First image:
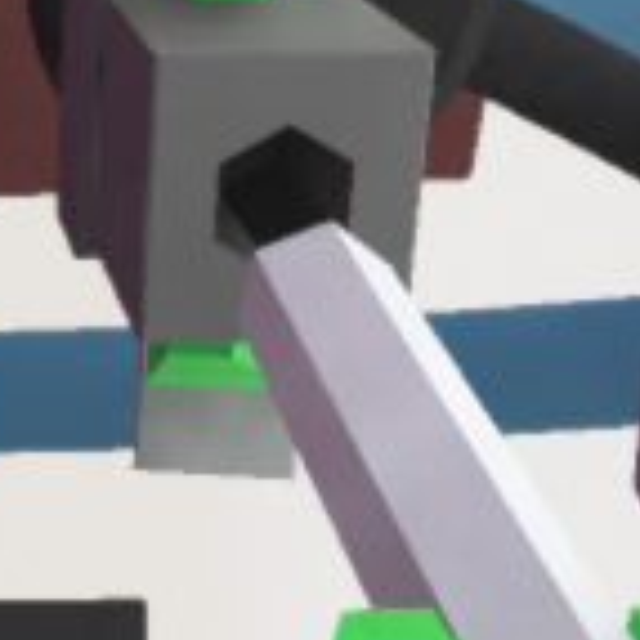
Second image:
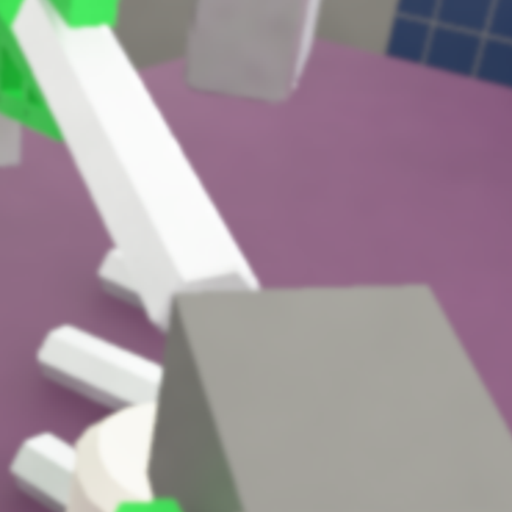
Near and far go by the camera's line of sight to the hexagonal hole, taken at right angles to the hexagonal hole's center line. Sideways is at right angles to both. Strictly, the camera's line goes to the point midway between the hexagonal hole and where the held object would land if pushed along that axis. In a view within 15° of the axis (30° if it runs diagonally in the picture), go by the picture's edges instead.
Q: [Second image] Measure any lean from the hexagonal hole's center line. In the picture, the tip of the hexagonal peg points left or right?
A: right
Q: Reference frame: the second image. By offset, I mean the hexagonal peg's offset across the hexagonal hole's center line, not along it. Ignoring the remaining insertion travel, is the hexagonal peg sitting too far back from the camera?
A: No.
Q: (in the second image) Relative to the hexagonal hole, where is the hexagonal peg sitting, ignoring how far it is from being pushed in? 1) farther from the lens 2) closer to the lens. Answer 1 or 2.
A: 2
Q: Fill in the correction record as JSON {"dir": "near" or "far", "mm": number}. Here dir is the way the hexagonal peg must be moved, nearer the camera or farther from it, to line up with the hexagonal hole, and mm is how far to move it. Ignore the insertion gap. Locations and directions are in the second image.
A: {"dir": "far", "mm": 2.0}
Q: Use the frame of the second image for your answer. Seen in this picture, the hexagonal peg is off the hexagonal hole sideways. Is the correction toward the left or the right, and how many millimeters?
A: Toward the right, 3.6 mm
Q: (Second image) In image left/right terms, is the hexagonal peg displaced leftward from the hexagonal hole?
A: Yes
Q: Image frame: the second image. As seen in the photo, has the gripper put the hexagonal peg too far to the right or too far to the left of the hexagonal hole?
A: It has put it too far to the left.
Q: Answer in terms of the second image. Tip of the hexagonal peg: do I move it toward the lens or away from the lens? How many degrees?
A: Toward the lens, 4°
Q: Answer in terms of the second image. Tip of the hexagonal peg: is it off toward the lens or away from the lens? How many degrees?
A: Away from the lens, 4°
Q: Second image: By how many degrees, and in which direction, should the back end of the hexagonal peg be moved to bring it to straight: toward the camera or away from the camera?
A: 4°, away from the camera
